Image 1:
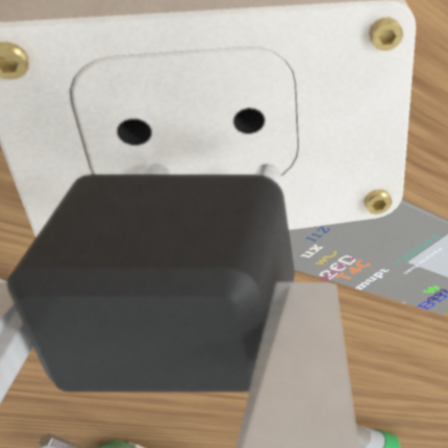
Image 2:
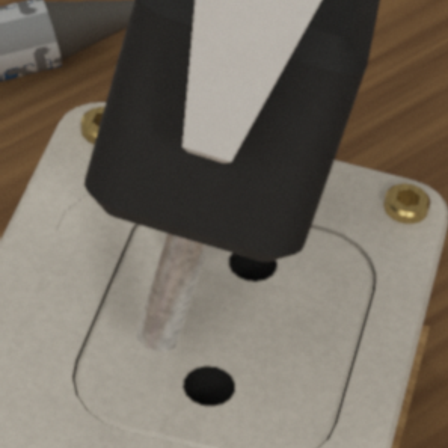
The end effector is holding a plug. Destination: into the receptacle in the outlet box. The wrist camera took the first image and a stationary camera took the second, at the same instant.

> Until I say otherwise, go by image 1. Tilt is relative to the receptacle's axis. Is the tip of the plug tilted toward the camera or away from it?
away
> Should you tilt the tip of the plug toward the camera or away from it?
toward
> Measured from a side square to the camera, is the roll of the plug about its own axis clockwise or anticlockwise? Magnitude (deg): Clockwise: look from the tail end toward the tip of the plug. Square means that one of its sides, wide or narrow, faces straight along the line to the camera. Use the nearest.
anticlockwise, 28°
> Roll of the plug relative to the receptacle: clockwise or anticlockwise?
anticlockwise
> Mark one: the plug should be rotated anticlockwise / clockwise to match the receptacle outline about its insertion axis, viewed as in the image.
clockwise
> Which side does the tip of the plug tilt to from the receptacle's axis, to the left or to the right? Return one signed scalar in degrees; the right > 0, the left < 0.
17
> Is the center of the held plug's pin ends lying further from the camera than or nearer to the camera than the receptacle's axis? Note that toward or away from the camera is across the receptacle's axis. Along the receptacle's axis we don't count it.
further
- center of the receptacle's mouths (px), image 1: [193, 126]
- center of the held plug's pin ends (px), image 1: [214, 172]
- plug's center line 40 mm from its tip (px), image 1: [145, 336]
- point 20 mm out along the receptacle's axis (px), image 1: [201, 201]
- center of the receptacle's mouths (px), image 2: [231, 322]
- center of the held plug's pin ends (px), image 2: [171, 295]
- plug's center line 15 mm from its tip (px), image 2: [206, 181]
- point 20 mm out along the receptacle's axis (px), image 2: [249, 200]
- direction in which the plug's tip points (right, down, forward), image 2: [-0.36, 0.82, 0.45]
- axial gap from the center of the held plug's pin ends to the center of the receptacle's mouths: 5 mm
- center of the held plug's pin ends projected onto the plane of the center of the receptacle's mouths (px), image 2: [168, 324]
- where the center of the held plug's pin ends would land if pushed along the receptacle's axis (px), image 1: [211, 155]
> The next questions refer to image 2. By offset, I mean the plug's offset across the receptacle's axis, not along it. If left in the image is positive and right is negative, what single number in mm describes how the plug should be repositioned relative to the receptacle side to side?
-7 mm
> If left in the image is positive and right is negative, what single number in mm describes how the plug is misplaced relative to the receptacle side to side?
+7 mm
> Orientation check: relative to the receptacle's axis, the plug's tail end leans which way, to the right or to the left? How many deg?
right, 9°
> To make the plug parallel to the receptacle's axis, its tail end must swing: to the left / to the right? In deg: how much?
left, 9°
